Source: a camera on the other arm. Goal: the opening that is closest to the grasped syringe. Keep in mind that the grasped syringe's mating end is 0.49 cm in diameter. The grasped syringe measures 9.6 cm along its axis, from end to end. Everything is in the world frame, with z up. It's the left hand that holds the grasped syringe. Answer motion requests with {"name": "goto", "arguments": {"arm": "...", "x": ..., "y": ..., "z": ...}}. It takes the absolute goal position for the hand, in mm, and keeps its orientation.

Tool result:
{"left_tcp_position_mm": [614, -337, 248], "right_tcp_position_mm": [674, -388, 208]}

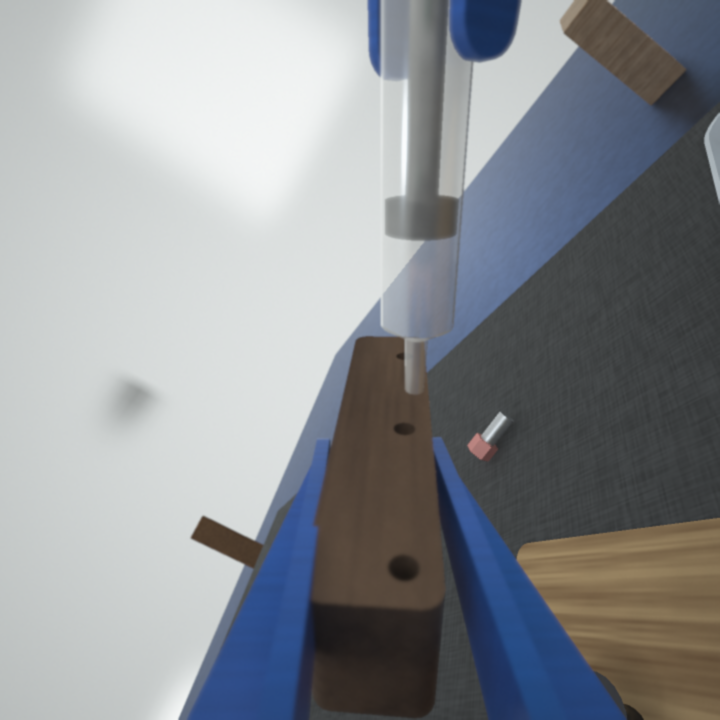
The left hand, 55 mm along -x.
{"name": "goto", "arguments": {"arm": "left", "x": 559, "y": -337, "z": 248}}
